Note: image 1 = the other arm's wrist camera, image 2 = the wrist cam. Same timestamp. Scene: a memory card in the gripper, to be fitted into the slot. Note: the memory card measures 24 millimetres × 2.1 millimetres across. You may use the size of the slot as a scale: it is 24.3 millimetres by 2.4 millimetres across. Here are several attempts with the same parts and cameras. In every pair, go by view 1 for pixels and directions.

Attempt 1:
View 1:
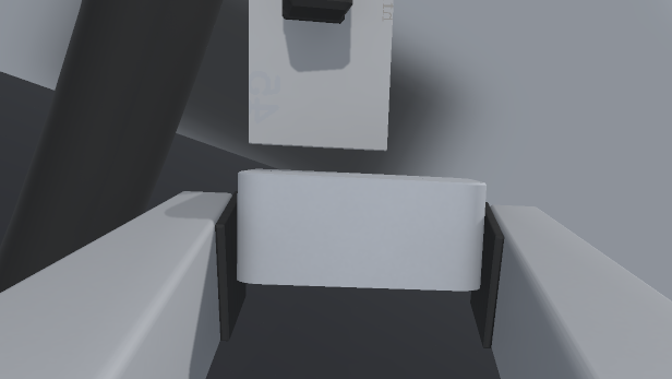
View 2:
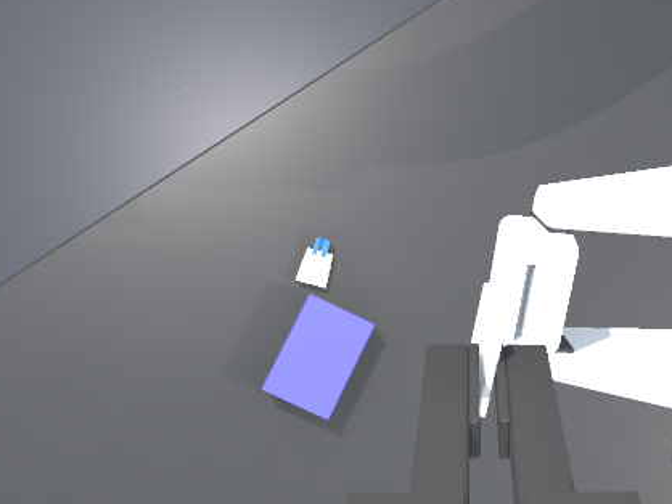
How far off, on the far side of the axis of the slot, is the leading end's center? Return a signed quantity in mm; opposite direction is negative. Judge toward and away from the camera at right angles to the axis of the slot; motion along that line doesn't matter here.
12.6
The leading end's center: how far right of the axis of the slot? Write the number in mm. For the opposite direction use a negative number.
-4.9
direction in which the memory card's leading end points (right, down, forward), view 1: [-0.05, 0.97, 0.24]
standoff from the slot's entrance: 4.1 mm

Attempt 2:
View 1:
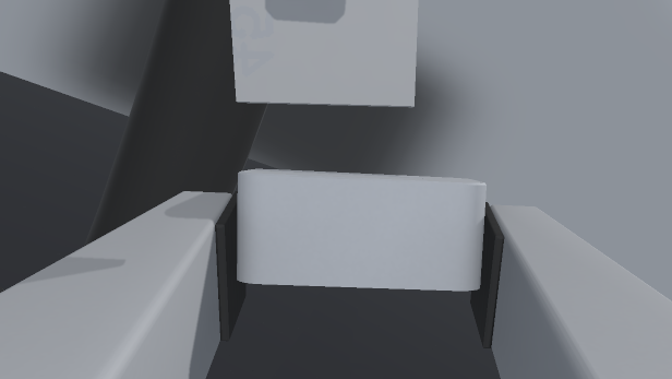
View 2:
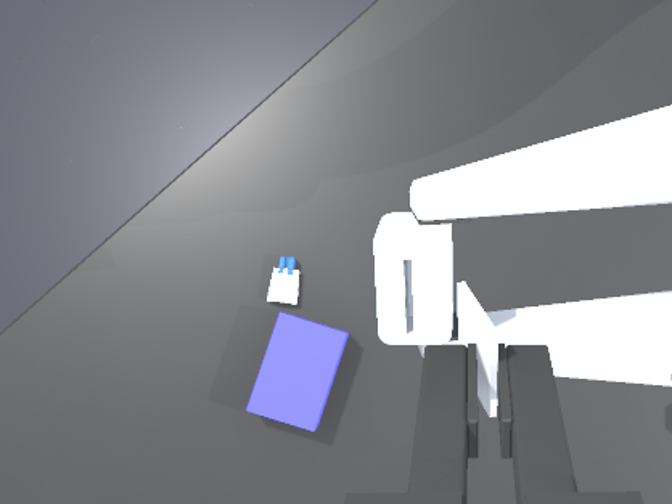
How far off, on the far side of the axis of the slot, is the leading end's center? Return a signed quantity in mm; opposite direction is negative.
-15.5
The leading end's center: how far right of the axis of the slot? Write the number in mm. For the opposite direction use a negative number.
-3.3
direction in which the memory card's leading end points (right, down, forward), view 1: [-0.04, 0.91, 0.42]
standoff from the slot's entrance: 10.0 mm

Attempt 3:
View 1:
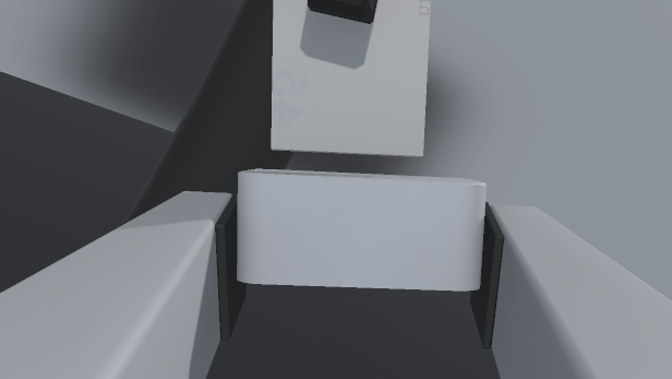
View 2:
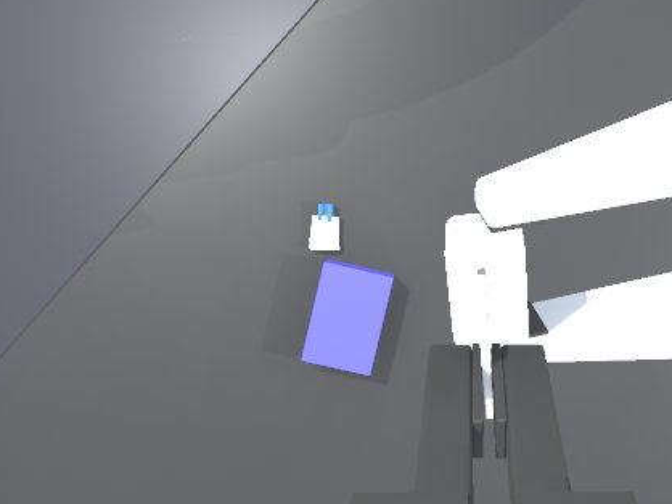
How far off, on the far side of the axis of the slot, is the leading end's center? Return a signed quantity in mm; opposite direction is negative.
0.0
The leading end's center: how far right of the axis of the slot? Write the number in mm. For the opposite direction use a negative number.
0.0
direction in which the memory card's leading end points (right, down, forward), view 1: [-0.05, 0.99, 0.16]
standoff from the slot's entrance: 3.3 mm

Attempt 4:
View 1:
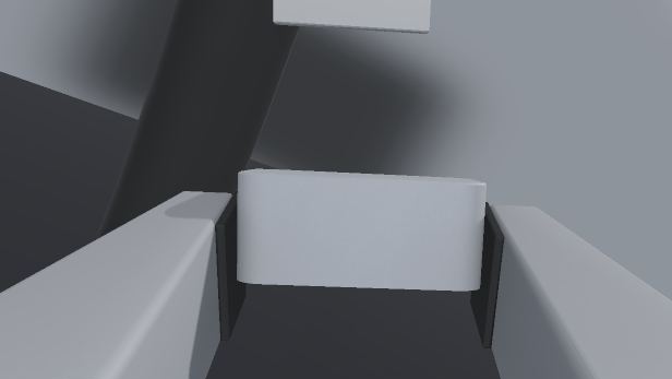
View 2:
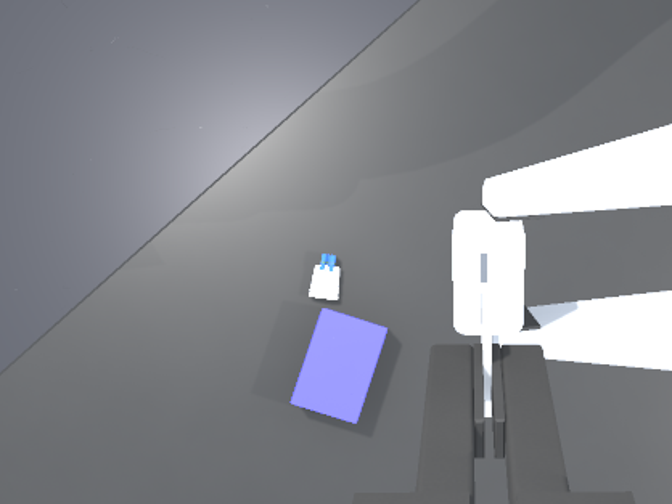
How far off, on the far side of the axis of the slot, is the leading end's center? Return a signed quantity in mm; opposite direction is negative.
0.0
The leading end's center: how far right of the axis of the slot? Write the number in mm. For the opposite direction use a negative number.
0.0
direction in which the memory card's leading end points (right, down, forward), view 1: [-0.05, 0.99, 0.16]
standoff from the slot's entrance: 22.5 mm

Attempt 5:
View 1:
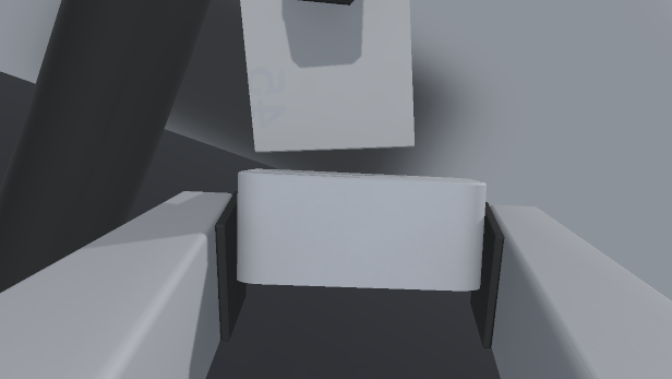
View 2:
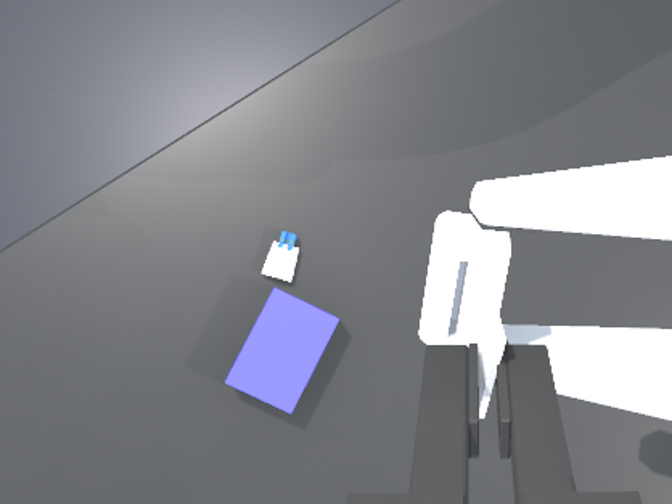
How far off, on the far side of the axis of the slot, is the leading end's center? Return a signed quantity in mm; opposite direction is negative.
-5.6
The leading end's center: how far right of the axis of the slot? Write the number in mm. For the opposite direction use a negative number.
-1.9
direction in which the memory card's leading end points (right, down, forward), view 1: [0.03, 0.96, 0.29]
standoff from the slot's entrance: 3.9 mm

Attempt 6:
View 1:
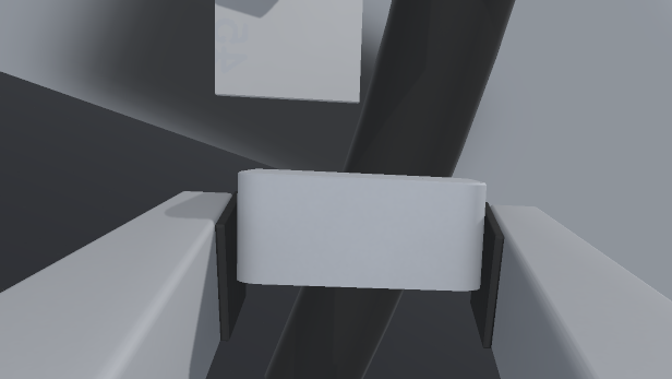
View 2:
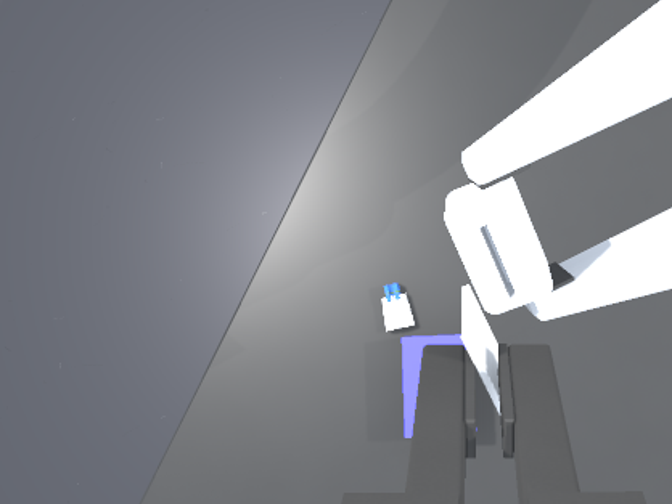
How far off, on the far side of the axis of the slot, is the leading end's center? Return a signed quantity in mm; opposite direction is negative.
10.1
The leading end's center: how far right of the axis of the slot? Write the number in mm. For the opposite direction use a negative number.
-9.9
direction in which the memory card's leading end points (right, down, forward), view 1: [-0.05, 0.99, 0.16]
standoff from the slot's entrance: 11.8 mm
